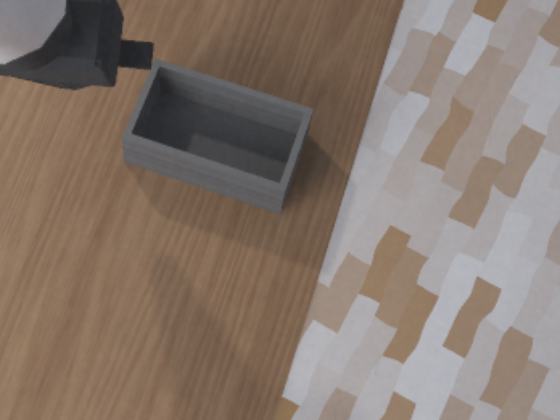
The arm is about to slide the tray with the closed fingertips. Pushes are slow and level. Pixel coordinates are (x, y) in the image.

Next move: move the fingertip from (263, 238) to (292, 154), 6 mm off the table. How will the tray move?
It slides, and turns counterclockwise by about 35° (seen from above).
